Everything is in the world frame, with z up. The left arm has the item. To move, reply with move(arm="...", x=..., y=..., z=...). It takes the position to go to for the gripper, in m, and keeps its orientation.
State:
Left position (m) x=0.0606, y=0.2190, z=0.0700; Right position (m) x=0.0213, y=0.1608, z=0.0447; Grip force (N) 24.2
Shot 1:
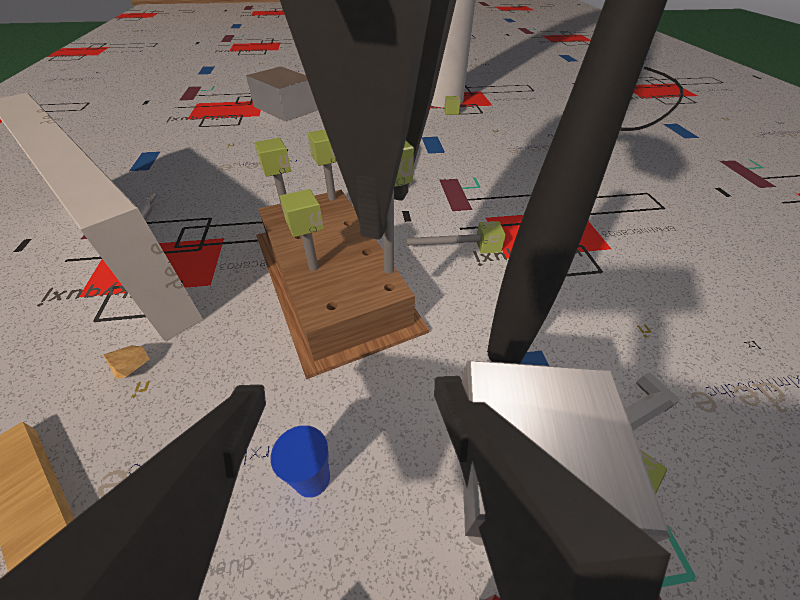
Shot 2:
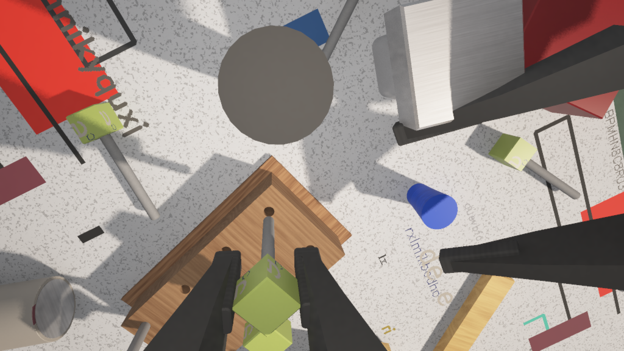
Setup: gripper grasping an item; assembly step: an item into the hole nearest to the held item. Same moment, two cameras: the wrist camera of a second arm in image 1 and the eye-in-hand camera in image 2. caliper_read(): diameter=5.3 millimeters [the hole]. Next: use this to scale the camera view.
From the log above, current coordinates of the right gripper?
x=0.0213, y=0.1608, z=0.0447
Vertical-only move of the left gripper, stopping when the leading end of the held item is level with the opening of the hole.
move(arm="left", x=0.0606, y=0.2190, z=0.0589)
